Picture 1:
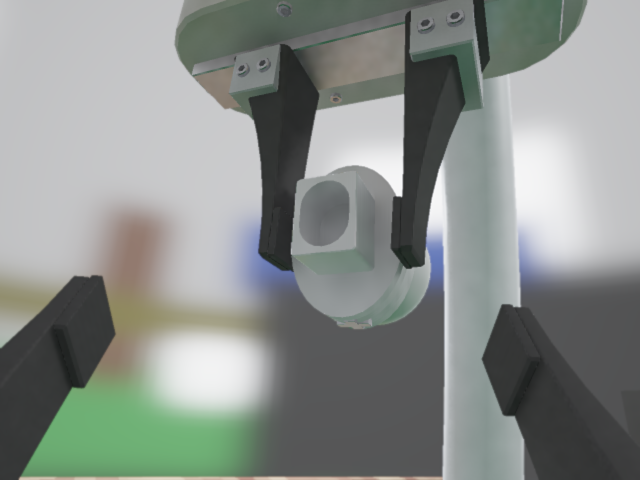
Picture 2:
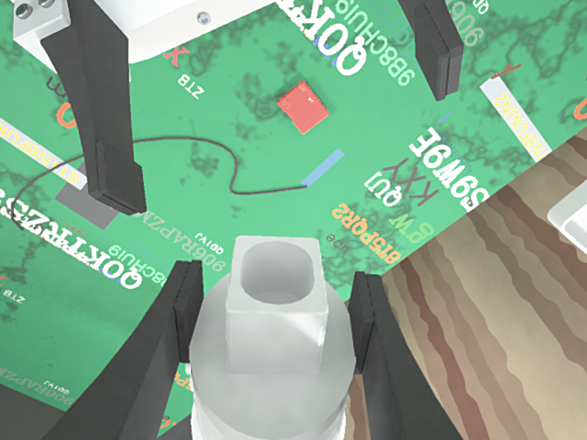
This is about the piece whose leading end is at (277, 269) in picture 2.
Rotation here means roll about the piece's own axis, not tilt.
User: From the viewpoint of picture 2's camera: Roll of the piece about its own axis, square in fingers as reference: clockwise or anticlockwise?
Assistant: anticlockwise

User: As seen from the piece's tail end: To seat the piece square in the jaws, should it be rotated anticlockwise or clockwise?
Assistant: anticlockwise

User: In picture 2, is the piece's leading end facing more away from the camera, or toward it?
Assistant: toward
